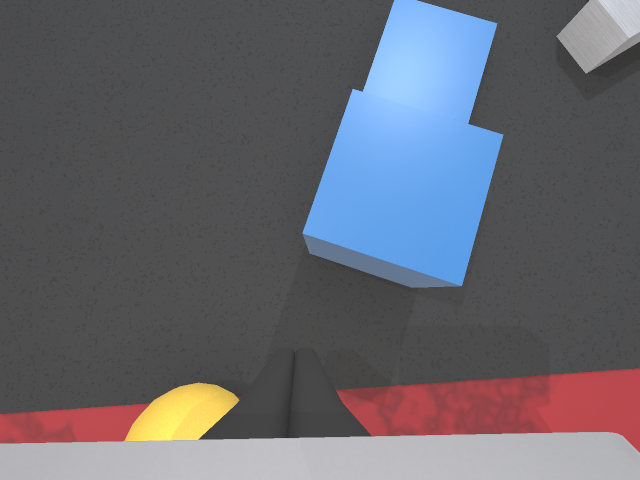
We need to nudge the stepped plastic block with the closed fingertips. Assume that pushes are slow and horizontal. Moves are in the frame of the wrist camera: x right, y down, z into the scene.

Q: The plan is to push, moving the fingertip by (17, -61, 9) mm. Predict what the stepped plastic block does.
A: It slides, and turns clockwise by about 10° (seen from above).

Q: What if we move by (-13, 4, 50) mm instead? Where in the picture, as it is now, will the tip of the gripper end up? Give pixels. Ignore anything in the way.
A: (276, 332)

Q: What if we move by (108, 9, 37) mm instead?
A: (537, 352)
